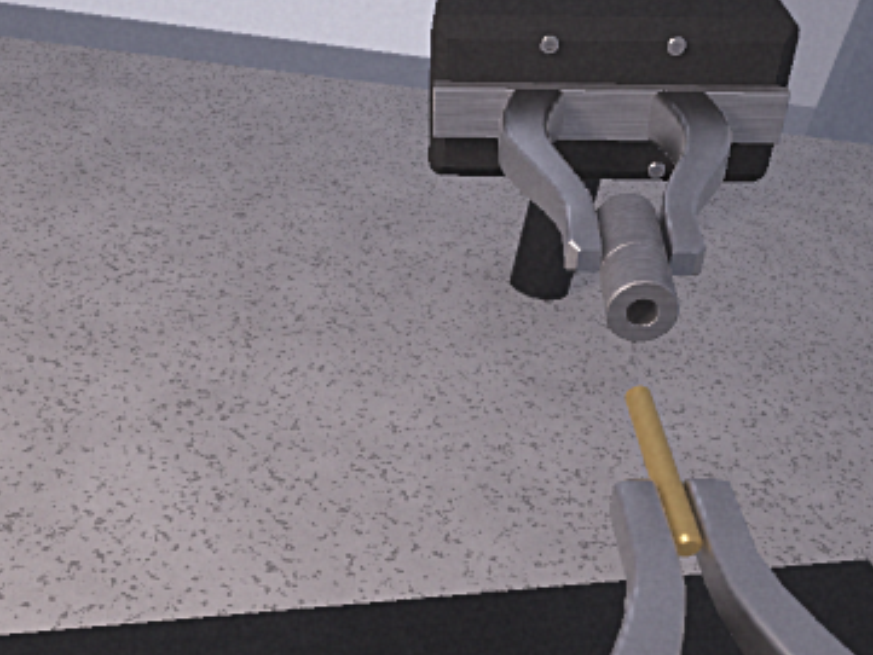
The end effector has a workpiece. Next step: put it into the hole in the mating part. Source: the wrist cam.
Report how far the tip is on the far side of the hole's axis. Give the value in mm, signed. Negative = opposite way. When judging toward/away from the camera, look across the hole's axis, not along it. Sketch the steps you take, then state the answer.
Tip at (637, 394), hole at (642, 312)
Gap along the axis ≈ 23.6 mm
Pushed straight in, it lands at (625, 326)
Its miss has a component of 10.1 px away from the camera
Scale that way ≈ 4.07 px/mm
Offset = 10.1 / 4.07 = 2.5 mm
=> 2.5
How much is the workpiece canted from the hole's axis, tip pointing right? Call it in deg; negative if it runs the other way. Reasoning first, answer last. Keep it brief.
Tip at (637, 394)
30 mm back along its center line: (672, 502)
If it were straight, that would be at (655, 501)
The difference has a component of 17.0 px right
At about 6.23 px/mm, that's 17.0 / 6.23 = 2.7 mm
Its tail end leans asin(2.7 / 30) = 5° that way, so its tip points left
=> -5
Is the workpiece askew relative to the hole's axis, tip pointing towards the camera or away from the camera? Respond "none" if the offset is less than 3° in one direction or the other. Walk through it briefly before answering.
Tip at (637, 394)
30 mm back along its center line: (672, 502)
If it were straight, that would be at (655, 501)
The difference has a component of 4.7 px away from the camera
At about 4.42 px/mm, that's 4.7 / 4.42 = 1.1 mm
Its tail end leans asin(1.1 / 30) = 2° that way, so its tip points towards the camera
=> none
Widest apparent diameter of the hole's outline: 32 px
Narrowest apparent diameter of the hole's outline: 26 px
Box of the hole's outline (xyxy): [626, 299, 658, 326]
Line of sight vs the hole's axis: 33°
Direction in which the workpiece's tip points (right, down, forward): [0.01, -0.63, 0.77]
